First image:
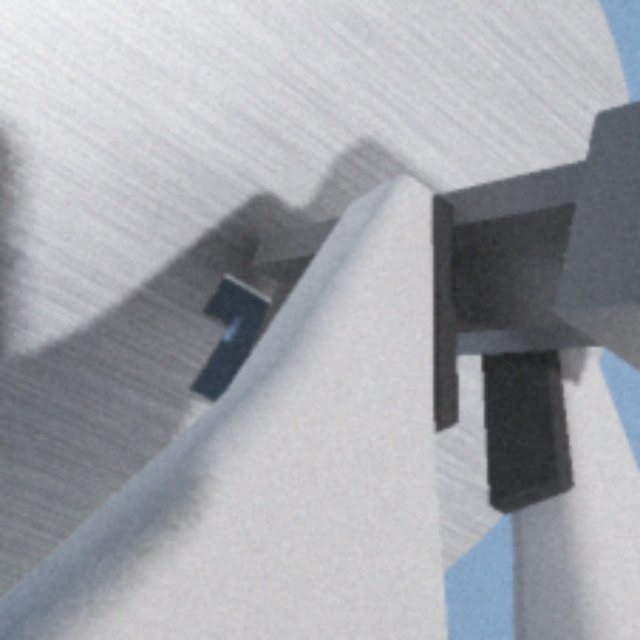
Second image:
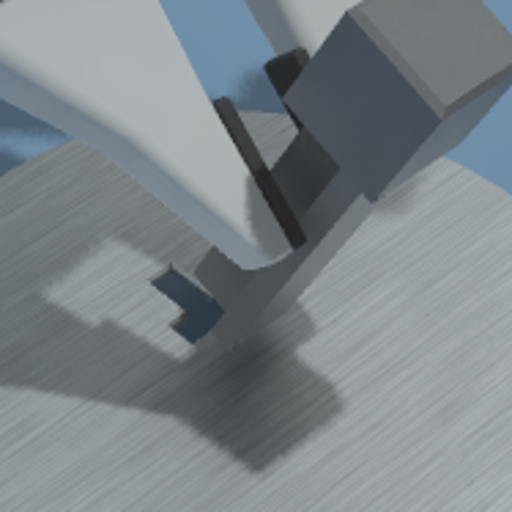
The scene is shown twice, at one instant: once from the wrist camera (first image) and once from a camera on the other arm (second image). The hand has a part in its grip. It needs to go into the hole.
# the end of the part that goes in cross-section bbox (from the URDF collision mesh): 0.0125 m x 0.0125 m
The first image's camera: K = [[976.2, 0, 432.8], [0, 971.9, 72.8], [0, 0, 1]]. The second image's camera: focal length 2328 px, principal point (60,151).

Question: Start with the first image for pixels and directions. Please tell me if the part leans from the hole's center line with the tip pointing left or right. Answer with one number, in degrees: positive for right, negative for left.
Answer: -13

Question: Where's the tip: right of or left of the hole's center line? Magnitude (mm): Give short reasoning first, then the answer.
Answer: Tip at (282,308), hole at (238,350)
Gap along the axis ≈ 4.2 mm
Pushed straight in, it lands at (268,298)
Its miss has a component of 31.4 px right
Scale that way ≈ 8.06 px/mm
Offset = 31.4 / 8.06 = 3.9 mm
Answer: Right, 3.9 mm

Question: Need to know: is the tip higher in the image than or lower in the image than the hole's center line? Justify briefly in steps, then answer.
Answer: Tip at (282,308), hole at (238,350)
Gap along the axis ≈ 4.2 mm
Pushed straight in, it lands at (268,298)
Its miss has a component of 45.6 px up in the image
Scale that way ≈ 8.06 px/mm
Offset = 45.6 / 8.06 = 5.7 mm
Answer: Higher

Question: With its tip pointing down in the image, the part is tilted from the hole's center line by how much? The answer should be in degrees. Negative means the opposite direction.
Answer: 19
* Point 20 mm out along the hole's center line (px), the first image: (311,415)
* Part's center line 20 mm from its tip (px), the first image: (394,293)
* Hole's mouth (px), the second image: (192,296)
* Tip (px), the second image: (229,300)
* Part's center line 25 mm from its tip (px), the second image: (295,217)
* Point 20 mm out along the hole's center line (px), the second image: (200,197)
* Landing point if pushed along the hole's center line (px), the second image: (226,320)
